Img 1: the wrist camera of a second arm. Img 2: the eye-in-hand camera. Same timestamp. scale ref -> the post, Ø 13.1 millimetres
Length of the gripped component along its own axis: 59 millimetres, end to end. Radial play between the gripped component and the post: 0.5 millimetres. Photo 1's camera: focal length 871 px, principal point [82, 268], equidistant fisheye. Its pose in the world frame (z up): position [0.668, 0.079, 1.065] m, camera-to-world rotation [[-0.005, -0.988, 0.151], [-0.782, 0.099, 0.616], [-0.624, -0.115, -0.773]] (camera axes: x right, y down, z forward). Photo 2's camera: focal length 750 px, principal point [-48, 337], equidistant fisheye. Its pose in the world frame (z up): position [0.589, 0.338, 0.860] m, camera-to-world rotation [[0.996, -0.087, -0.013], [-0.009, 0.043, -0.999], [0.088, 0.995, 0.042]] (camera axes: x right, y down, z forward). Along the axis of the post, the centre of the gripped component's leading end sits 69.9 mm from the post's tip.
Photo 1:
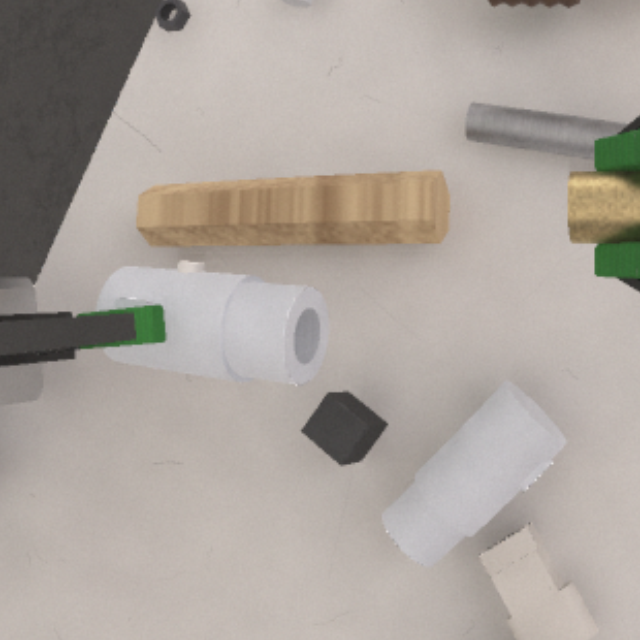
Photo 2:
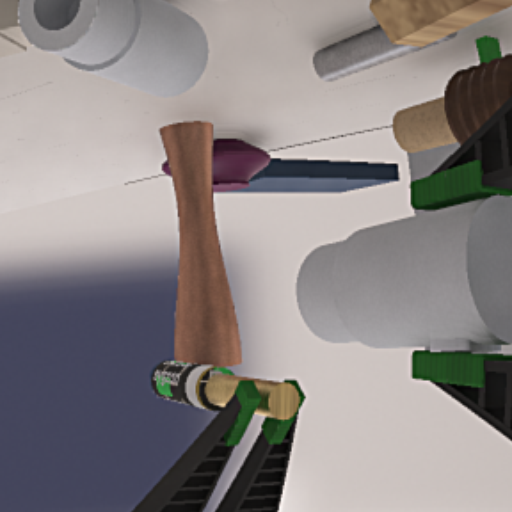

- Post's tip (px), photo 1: [572, 207]
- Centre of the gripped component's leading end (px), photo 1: [307, 336]
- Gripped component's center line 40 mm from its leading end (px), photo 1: [179, 320]
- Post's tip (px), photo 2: [284, 401]
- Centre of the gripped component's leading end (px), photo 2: [334, 293]
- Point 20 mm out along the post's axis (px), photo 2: [315, 407]
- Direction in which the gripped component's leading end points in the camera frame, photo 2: [-0.15, 0.03, 0.99]
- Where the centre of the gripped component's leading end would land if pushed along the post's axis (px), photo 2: [213, 300]
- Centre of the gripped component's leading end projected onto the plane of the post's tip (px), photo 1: [588, 353]
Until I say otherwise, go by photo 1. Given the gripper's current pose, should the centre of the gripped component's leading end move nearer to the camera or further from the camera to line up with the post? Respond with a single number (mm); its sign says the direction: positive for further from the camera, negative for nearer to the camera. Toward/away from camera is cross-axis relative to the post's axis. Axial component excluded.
-34.3
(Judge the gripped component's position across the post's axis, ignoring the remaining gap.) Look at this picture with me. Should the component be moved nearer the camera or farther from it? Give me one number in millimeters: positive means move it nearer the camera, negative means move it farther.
+34.3 mm
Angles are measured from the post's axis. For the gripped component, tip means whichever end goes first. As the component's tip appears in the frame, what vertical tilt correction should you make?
Tip tilted up
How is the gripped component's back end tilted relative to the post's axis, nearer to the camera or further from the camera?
Further
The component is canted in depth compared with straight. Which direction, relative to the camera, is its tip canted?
Toward the camera
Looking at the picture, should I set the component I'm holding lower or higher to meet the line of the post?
higher
